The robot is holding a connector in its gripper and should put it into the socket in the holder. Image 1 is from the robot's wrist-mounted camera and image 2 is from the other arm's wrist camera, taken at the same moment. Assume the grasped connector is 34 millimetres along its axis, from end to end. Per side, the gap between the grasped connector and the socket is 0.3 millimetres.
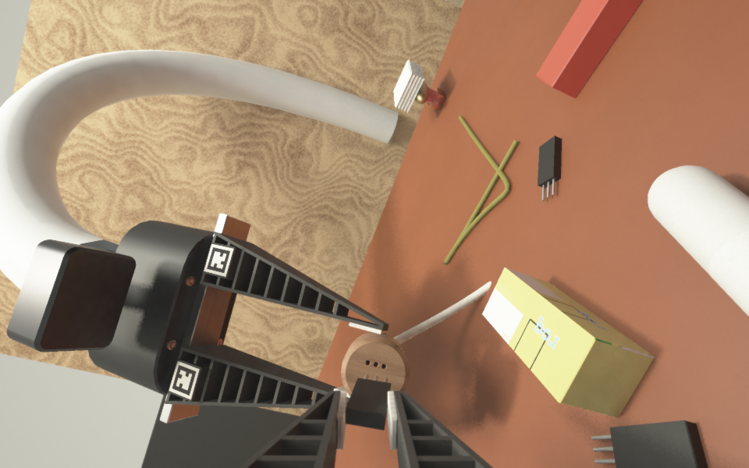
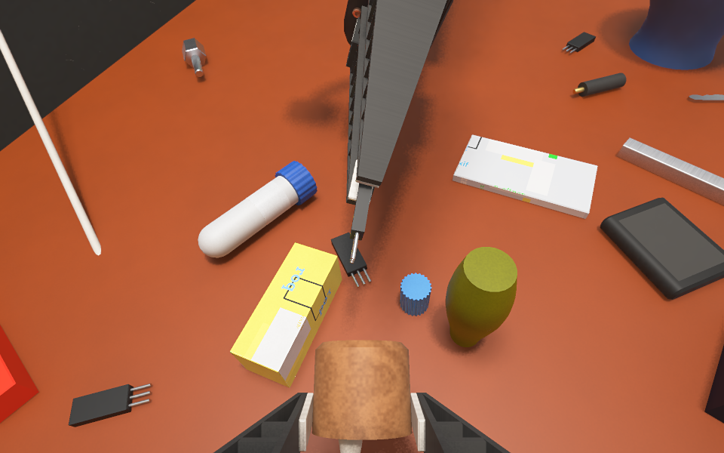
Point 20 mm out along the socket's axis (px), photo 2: (352, 281)
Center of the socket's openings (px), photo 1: (376, 364)
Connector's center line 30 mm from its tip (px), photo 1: (366, 413)
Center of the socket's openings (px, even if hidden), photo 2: (351, 343)
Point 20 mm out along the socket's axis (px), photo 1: (376, 373)
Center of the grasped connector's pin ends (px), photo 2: (352, 260)
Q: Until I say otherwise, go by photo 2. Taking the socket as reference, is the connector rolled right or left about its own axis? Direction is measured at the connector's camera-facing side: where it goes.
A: Right
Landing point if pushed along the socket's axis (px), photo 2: (351, 343)
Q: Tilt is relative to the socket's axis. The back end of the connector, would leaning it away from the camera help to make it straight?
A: Yes
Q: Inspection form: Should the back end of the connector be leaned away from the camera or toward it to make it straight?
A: The back end should be leaned 3.9° away from the camera.
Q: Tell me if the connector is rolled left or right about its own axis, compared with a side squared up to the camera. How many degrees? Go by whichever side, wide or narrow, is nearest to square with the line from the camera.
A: Right, 1.7°
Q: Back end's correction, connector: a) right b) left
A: b
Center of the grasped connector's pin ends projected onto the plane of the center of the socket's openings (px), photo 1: (375, 364)
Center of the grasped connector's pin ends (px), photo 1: (376, 377)
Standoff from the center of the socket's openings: 27.2 mm
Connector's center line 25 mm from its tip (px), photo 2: (363, 193)
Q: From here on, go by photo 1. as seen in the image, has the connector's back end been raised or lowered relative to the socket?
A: it's been lowered.
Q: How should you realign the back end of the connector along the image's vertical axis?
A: Tilt it up
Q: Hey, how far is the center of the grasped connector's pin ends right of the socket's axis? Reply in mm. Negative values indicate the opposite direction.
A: 0.0
